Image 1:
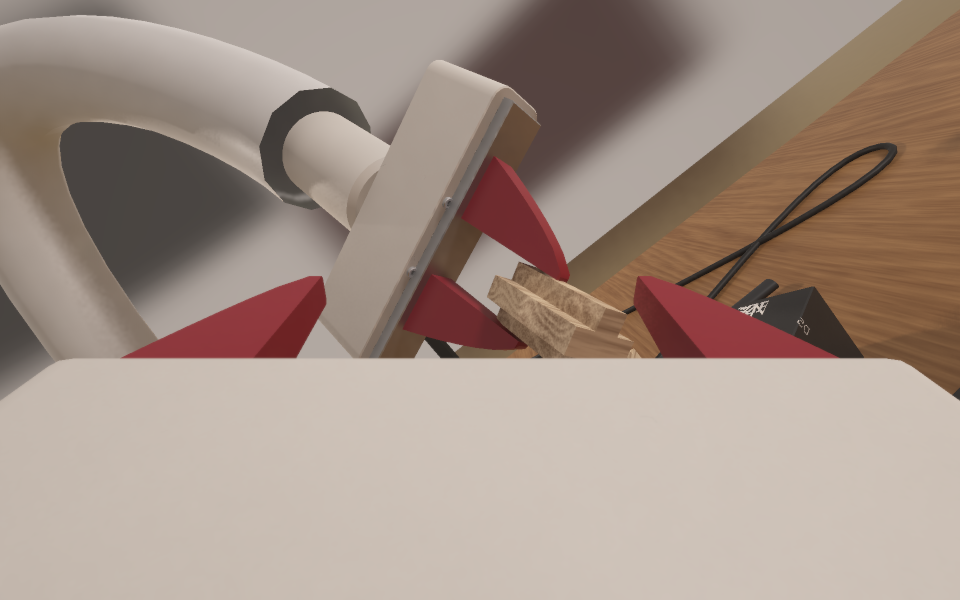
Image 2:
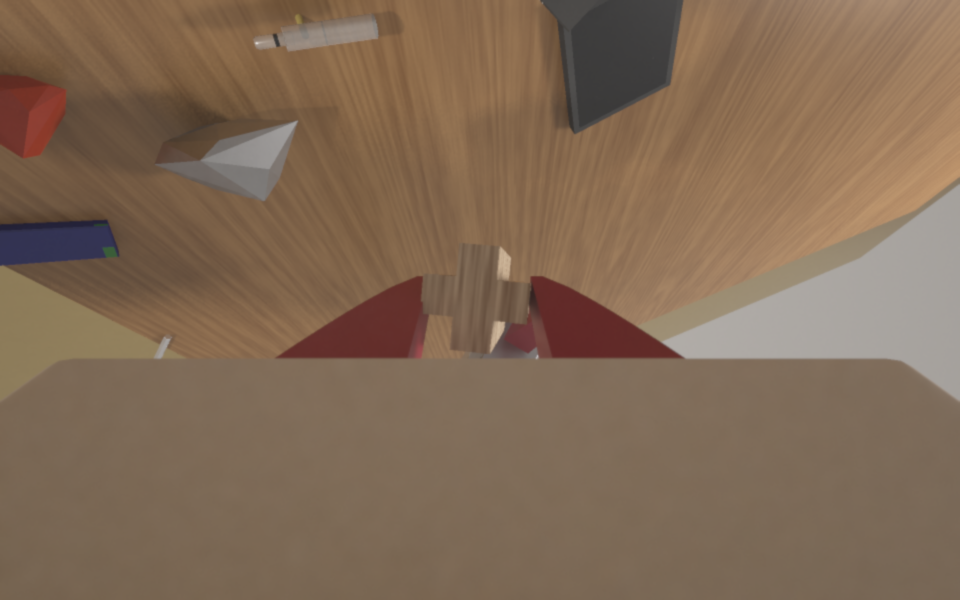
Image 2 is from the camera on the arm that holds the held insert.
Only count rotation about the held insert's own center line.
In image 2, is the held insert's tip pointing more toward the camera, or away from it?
away

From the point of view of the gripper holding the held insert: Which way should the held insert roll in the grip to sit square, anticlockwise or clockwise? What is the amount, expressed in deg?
anticlockwise, 5°

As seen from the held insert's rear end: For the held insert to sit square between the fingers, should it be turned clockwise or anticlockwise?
anticlockwise

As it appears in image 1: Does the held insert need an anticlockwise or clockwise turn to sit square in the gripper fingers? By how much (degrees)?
clockwise, 5°
